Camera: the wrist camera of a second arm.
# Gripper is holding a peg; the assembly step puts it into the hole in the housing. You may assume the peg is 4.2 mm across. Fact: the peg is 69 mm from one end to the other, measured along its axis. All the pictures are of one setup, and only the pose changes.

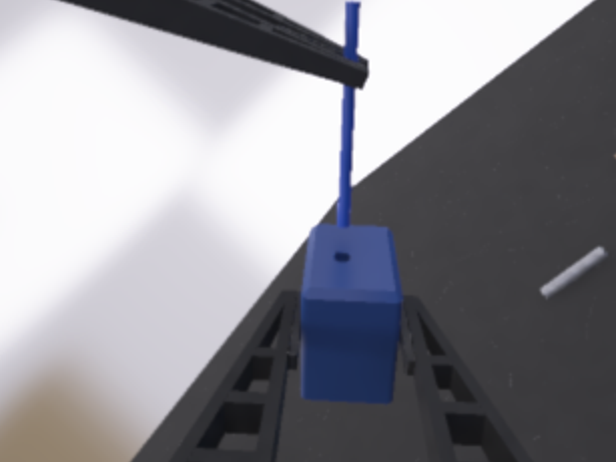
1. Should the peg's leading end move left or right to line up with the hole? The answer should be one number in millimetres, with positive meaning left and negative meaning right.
0.0

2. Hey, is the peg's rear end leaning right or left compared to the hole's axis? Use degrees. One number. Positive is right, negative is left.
0

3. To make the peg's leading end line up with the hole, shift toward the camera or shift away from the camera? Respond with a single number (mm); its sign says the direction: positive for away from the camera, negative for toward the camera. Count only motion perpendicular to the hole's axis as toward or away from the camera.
-10.9
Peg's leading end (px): [343, 224]
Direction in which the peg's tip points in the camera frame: [-0.02, 0.94, 0.35]

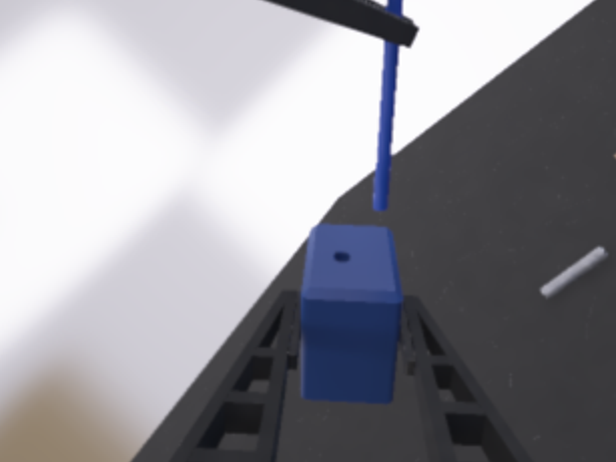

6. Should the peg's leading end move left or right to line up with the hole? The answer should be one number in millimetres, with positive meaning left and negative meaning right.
10.2

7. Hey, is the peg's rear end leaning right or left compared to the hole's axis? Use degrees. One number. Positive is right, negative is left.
0

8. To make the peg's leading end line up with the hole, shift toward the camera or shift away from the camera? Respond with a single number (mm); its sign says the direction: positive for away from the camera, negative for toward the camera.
1.5
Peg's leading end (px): [380, 207]
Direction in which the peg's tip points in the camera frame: [-0.02, 0.93, 0.37]

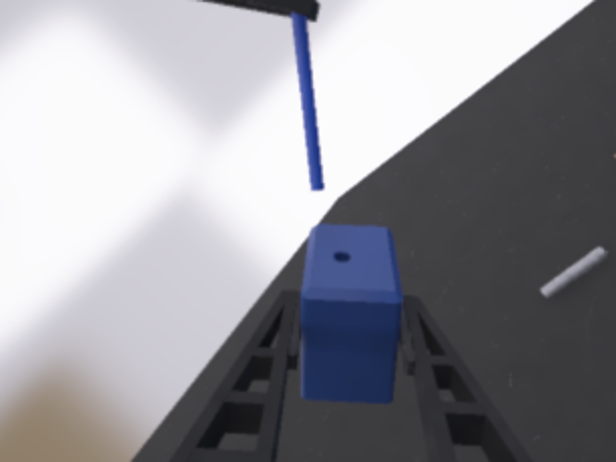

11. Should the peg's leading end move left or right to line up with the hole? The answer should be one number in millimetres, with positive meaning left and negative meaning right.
-7.6

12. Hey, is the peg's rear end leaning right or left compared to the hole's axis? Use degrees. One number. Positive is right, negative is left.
-8

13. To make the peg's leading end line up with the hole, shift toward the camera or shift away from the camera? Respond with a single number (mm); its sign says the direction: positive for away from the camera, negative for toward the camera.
2.8
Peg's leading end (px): [317, 190]
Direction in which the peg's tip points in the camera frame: [0.10, 0.99, 0.10]

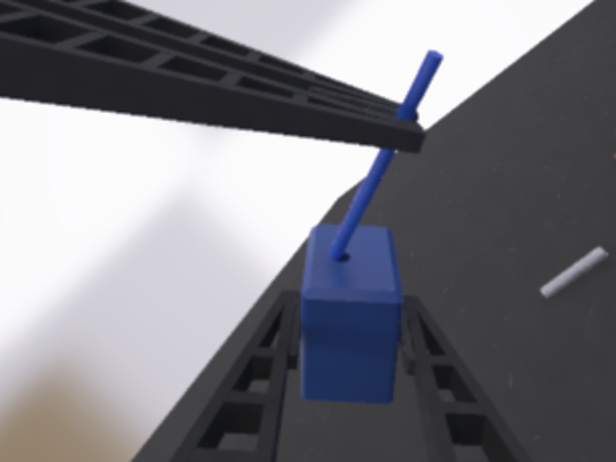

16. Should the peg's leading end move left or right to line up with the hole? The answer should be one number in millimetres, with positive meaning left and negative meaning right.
-2.0

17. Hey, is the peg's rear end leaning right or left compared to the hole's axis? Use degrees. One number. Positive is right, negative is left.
18
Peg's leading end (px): [335, 253]
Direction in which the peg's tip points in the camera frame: [-0.32, 0.78, 0.54]

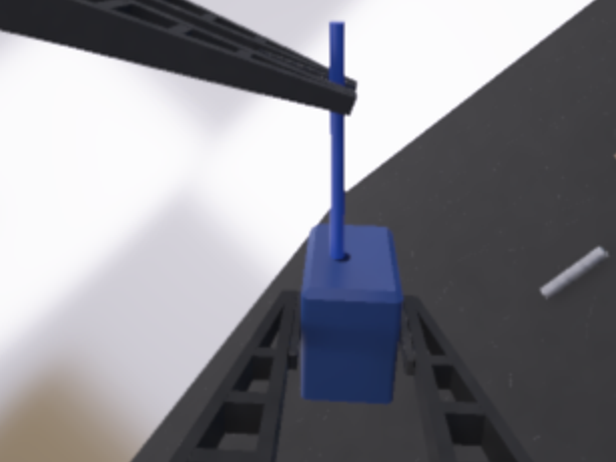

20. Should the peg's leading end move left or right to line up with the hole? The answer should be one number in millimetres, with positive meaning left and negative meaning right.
-1.4

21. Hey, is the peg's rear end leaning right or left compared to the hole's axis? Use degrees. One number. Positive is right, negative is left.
-2

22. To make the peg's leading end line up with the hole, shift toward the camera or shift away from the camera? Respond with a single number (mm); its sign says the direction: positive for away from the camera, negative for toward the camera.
-0.1
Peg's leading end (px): [337, 255]
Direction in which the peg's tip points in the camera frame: [0.01, 0.94, 0.34]

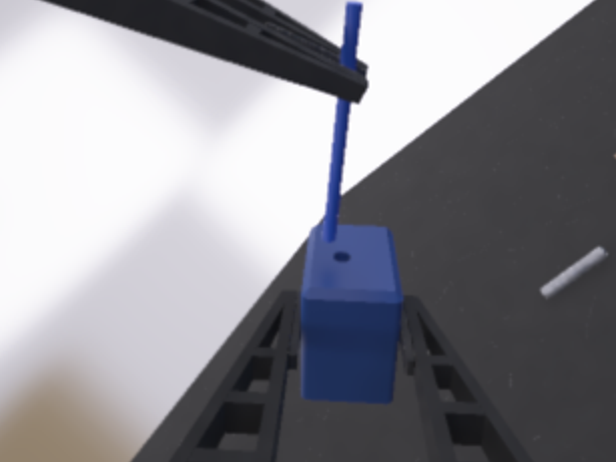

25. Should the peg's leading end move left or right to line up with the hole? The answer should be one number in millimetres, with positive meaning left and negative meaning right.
-4.1

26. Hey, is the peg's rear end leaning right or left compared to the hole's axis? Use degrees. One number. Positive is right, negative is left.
4

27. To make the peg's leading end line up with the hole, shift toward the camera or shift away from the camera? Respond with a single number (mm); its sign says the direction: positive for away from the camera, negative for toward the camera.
-0.2
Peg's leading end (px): [328, 238]
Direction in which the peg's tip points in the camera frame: [-0.08, 0.90, 0.43]

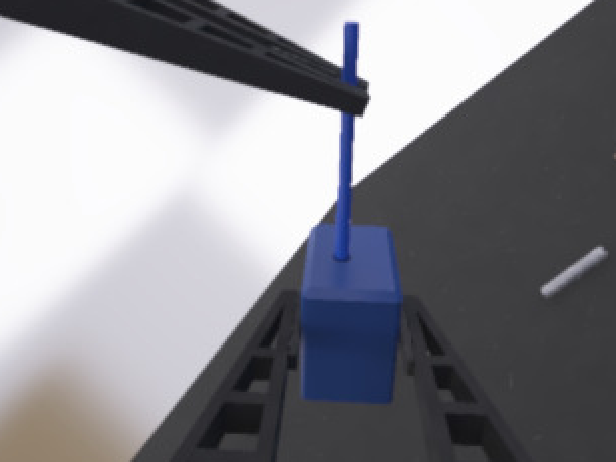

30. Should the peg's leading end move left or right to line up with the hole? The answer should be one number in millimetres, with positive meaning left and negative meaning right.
0.0

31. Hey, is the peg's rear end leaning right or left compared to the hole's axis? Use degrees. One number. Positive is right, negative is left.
0

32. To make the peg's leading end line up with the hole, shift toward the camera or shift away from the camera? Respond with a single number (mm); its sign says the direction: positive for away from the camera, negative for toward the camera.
0.0
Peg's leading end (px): [341, 255]
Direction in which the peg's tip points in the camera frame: [-0.02, 0.94, 0.35]

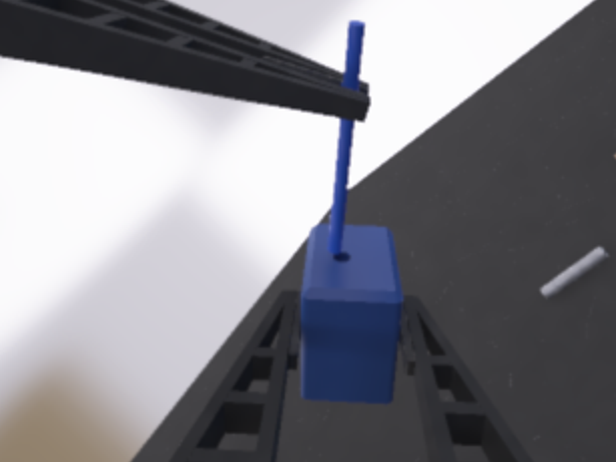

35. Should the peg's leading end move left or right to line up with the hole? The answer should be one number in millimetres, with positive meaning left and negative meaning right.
-2.3

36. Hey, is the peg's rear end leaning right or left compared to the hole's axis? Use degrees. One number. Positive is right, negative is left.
3

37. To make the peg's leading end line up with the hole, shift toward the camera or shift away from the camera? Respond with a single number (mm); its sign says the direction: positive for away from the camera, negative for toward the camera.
-0.1
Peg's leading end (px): [334, 249]
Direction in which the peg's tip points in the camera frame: [-0.06, 0.87, 0.48]
